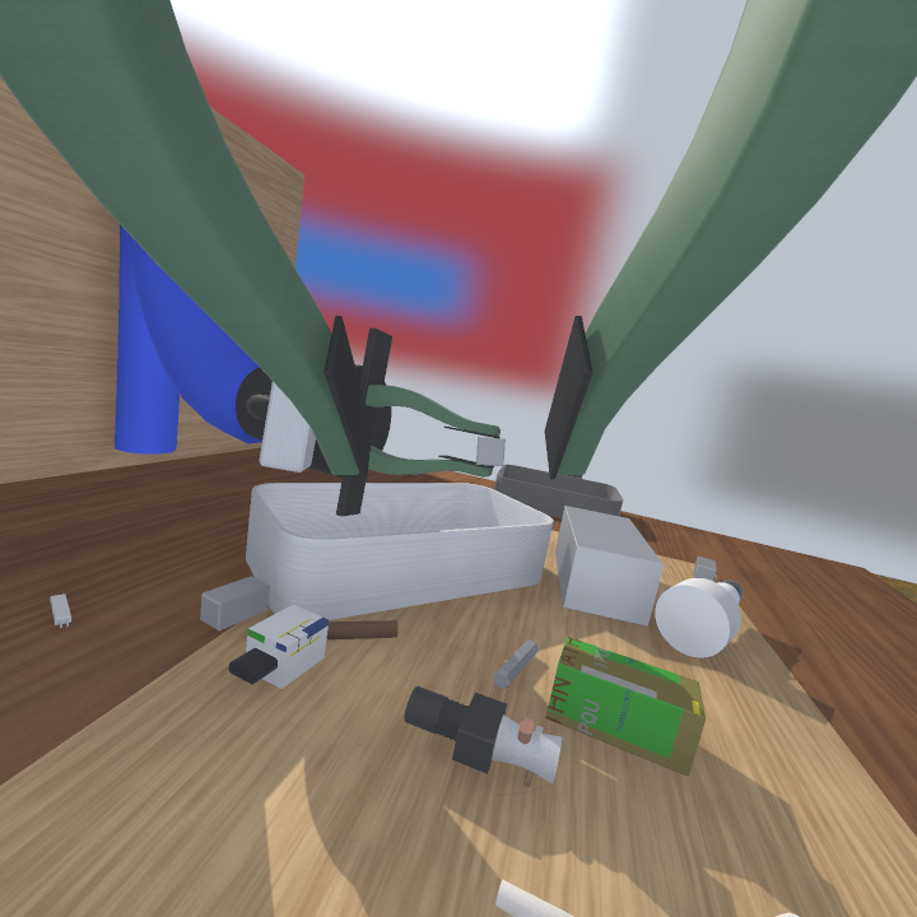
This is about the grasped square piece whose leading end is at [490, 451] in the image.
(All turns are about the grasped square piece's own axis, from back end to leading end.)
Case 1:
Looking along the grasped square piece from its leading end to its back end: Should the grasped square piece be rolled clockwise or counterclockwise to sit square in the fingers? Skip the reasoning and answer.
clockwise
